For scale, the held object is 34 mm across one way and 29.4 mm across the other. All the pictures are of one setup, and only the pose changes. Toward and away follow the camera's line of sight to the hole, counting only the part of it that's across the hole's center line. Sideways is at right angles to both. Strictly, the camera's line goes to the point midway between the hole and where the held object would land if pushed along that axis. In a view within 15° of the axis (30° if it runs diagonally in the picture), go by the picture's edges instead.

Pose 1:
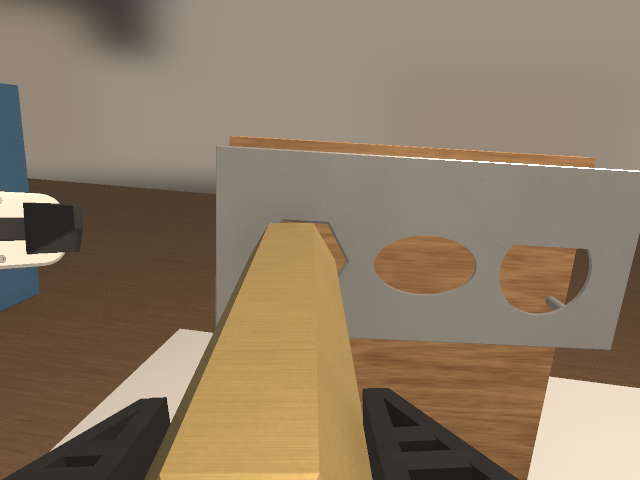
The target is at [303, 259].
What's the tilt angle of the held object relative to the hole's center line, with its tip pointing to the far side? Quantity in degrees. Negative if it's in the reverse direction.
0
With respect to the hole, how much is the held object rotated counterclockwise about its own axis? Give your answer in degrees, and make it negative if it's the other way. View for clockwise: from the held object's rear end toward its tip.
3
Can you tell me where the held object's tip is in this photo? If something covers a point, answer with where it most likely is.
[291, 258]
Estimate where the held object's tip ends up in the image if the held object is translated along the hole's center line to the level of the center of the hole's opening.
[291, 258]

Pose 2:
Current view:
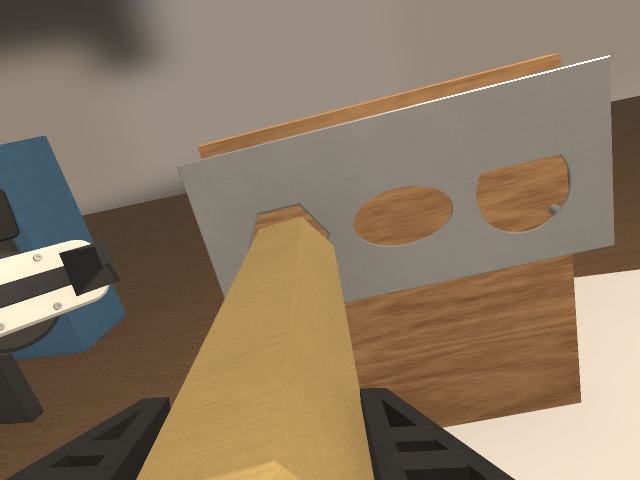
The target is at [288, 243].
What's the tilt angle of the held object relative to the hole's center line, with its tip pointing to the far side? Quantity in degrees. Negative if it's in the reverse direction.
5
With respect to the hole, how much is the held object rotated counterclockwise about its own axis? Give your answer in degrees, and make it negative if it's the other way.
3
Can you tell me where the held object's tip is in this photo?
[292, 257]
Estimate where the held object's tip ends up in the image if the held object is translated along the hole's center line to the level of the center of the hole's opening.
[294, 245]

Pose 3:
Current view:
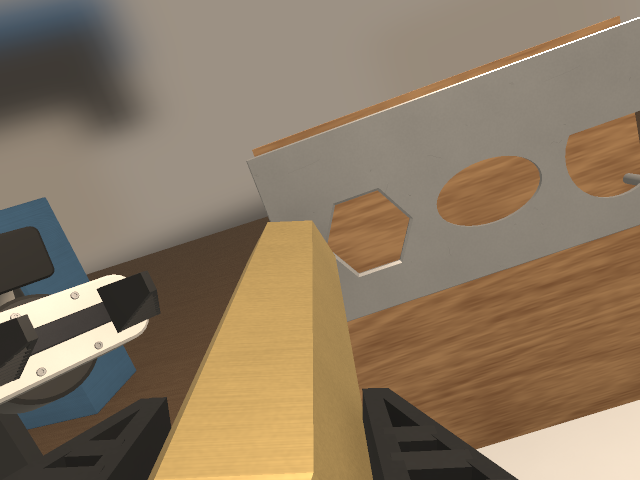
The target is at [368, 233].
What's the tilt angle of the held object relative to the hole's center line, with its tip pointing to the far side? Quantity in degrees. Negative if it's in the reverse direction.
0
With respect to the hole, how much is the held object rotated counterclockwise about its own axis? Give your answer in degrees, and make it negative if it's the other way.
-17
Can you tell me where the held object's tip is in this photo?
[292, 257]
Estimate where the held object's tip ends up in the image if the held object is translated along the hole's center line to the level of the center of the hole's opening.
[292, 256]

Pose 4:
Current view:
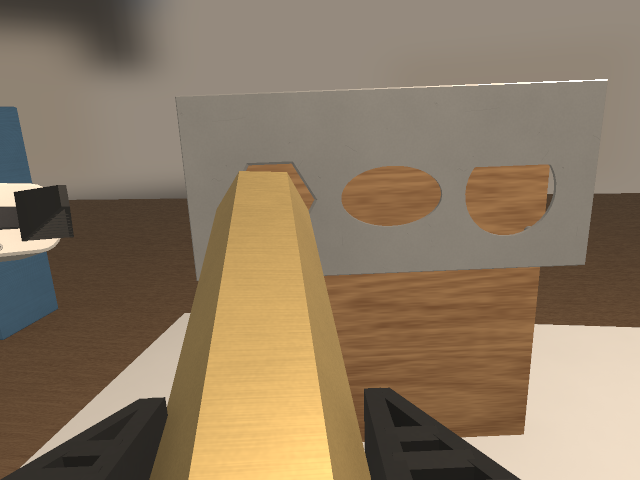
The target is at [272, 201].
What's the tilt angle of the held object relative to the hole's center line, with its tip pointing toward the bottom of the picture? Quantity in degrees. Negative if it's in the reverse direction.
-12
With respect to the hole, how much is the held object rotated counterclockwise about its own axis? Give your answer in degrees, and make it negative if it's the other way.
-5
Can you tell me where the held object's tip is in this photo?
[263, 208]
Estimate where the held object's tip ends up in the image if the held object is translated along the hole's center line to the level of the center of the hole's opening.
[266, 201]

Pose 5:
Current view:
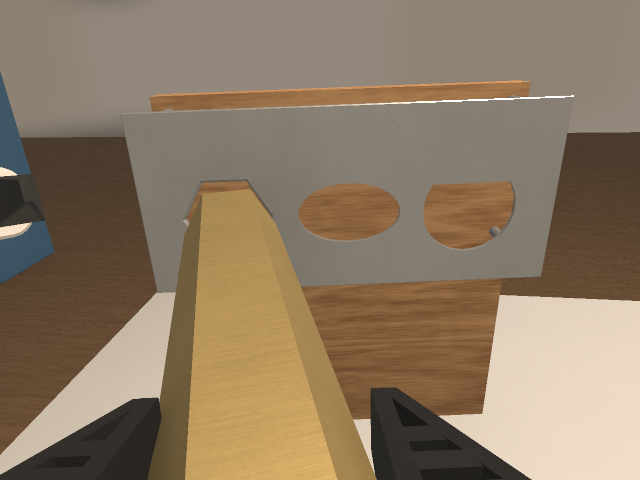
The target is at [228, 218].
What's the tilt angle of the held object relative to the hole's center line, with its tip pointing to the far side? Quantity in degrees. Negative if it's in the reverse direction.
6
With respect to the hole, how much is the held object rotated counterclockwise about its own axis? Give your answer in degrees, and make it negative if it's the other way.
0
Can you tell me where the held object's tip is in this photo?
[230, 228]
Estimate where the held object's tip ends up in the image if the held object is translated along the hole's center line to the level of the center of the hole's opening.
[235, 217]

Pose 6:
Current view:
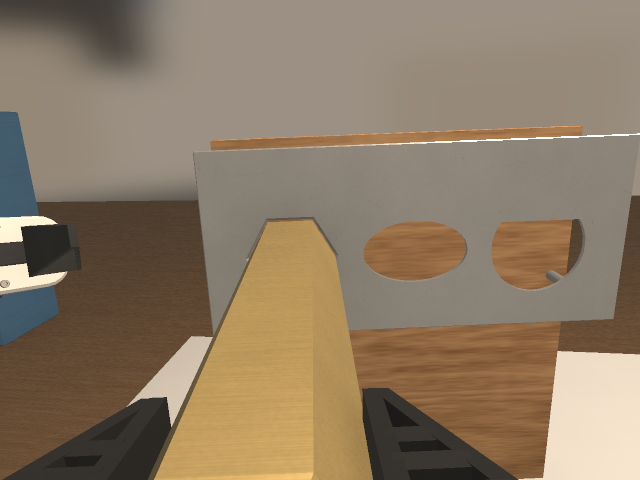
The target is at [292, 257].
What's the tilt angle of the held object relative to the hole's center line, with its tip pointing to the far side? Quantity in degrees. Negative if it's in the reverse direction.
0
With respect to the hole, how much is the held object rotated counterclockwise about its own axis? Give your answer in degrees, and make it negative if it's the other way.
0
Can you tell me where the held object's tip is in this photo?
[292, 257]
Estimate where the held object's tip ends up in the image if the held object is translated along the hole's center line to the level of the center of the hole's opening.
[292, 257]

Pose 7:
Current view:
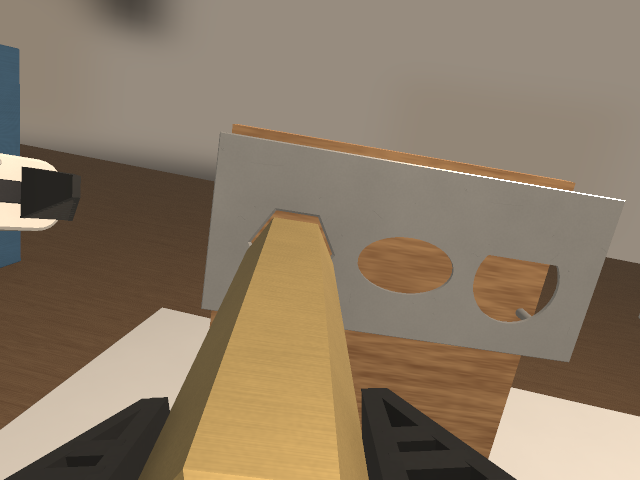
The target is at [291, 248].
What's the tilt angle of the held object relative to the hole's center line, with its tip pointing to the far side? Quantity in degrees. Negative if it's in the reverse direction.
0
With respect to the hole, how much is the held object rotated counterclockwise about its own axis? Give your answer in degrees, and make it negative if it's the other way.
0
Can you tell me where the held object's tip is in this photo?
[290, 256]
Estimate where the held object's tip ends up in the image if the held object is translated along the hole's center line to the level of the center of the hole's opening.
[291, 248]

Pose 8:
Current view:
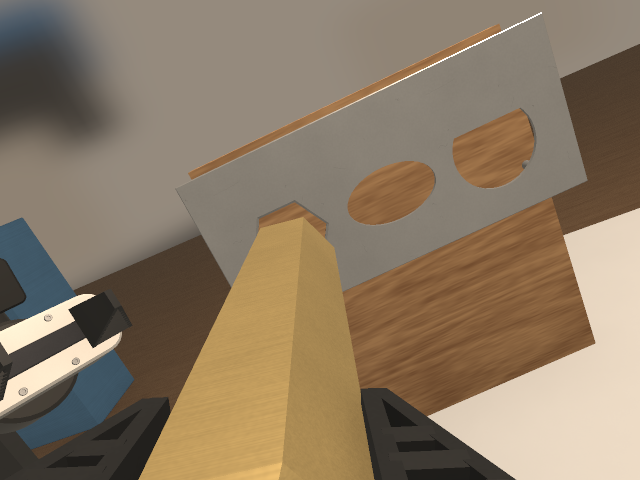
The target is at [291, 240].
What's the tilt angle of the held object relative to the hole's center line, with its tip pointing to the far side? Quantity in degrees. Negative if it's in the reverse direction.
1
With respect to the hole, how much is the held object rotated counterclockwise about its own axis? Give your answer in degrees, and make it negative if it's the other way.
-10
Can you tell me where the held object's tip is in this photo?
[292, 257]
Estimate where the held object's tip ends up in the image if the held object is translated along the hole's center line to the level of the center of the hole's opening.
[291, 240]
